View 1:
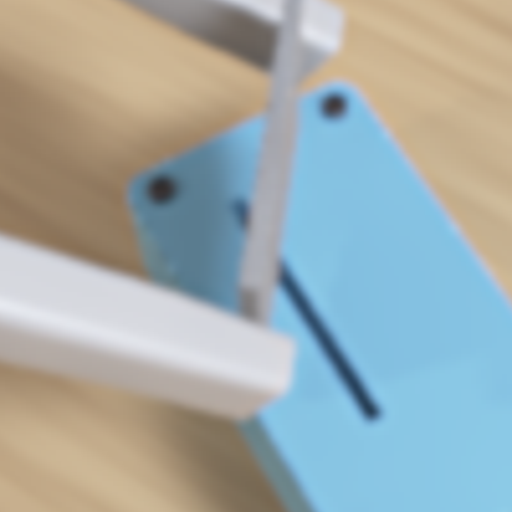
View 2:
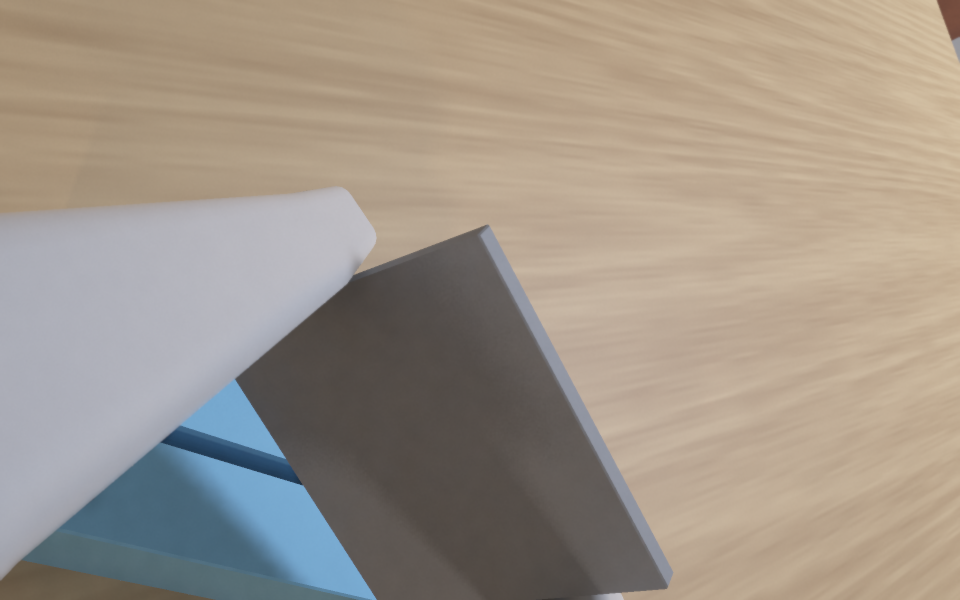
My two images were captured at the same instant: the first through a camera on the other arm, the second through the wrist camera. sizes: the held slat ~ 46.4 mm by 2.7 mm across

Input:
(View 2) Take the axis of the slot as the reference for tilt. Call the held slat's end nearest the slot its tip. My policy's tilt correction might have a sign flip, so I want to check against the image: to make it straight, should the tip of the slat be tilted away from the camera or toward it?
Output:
The tip should be tilted away from the camera.
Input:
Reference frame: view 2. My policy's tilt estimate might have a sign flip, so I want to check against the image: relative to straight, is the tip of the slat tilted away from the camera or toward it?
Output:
The tip is tilted toward the camera.
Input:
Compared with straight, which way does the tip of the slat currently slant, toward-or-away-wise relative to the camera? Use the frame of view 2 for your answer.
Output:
Toward the camera
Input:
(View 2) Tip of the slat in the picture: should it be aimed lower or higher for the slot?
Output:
lower
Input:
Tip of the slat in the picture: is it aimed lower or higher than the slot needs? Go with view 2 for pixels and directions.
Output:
higher
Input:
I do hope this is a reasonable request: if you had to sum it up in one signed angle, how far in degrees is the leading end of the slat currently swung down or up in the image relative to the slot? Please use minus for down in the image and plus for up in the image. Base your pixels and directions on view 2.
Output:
+3°
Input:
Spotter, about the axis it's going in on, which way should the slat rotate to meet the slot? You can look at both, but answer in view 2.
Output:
Counterclockwise
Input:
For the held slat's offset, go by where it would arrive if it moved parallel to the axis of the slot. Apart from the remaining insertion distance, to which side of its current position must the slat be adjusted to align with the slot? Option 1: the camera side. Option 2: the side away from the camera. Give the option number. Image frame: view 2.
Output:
2
